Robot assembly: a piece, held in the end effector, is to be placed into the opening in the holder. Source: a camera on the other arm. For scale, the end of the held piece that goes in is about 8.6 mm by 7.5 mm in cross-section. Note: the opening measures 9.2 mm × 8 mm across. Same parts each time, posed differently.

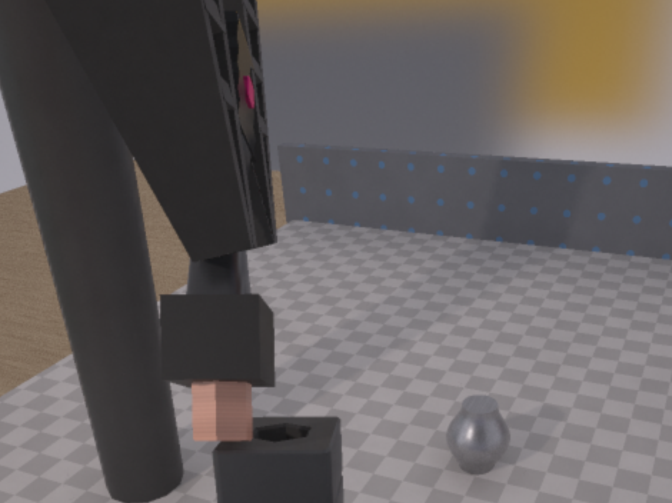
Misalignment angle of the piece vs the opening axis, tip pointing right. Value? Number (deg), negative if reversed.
-4
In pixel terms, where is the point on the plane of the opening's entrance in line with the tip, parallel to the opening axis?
(224, 450)

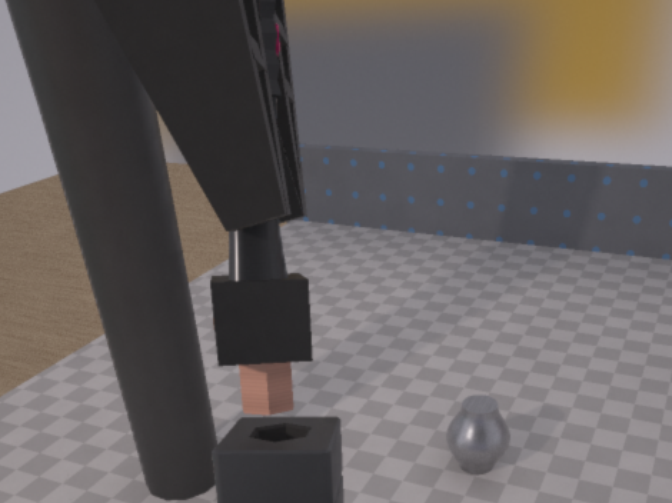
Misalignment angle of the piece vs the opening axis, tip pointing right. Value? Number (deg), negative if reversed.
0
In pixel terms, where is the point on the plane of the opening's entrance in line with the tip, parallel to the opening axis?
(269, 433)

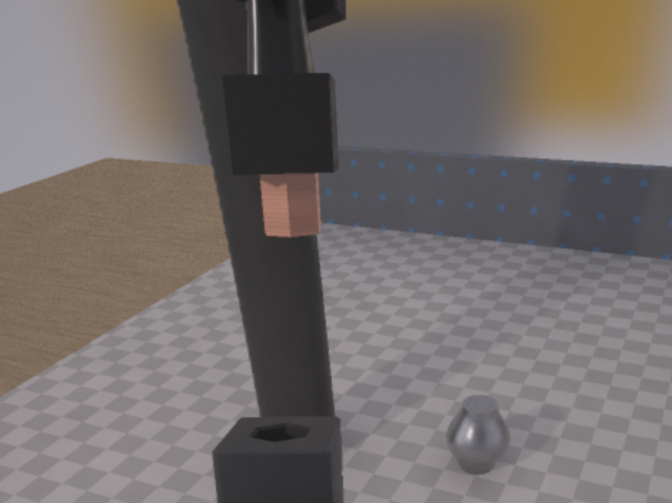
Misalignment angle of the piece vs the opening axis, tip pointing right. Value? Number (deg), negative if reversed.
1
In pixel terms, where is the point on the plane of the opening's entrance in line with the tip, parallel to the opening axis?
(305, 428)
